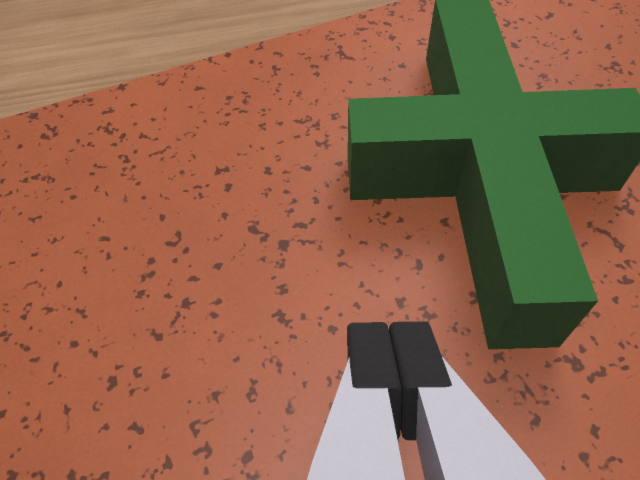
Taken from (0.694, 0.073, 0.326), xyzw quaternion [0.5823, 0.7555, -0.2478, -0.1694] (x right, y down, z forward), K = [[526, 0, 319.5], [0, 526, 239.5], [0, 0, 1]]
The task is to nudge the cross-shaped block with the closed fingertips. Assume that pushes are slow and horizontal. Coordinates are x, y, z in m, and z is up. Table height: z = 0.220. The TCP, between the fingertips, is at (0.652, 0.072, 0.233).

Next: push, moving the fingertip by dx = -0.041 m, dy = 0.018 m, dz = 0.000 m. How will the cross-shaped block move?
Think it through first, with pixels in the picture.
The push goes from (388, 345) to (503, 198).
In the picture, it goes mostly up.
The center of mass is at (487, 146). Projected to the push's height, it's at (490, 138).
The push's line passes right of the center of mass.
Pushing up, right of the center of mass, turns it counterclockwise.
Answer: It slides, and turns counterclockwise by about 15° (seen from above).
